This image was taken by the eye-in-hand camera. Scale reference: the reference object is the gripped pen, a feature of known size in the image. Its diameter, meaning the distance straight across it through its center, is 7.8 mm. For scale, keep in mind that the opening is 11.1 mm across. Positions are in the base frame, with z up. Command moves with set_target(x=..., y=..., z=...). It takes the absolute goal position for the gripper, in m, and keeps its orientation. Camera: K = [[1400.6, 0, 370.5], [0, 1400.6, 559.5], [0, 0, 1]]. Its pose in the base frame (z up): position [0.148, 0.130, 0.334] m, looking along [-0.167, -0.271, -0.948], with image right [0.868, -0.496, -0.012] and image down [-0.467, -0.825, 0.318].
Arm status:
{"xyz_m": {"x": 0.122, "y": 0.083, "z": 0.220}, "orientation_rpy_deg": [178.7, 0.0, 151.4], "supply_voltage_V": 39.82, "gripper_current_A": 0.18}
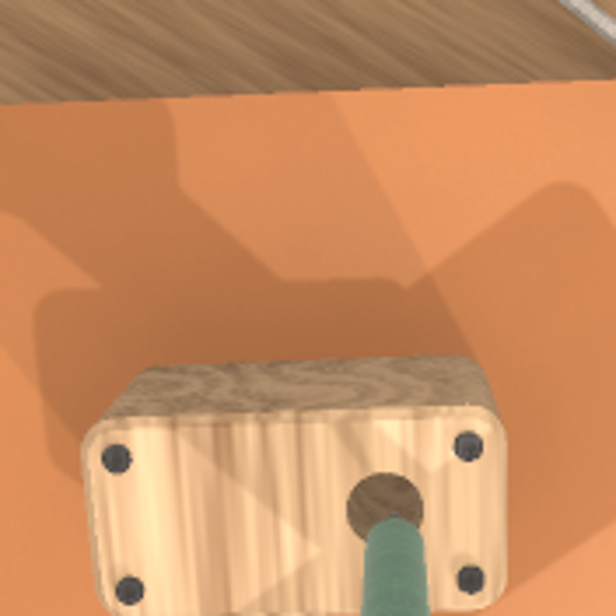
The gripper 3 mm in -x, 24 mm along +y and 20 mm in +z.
set_target(x=0.119, y=0.107, z=0.240)
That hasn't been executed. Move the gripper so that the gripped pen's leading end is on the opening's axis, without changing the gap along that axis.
set_target(x=0.121, y=0.084, z=0.220)
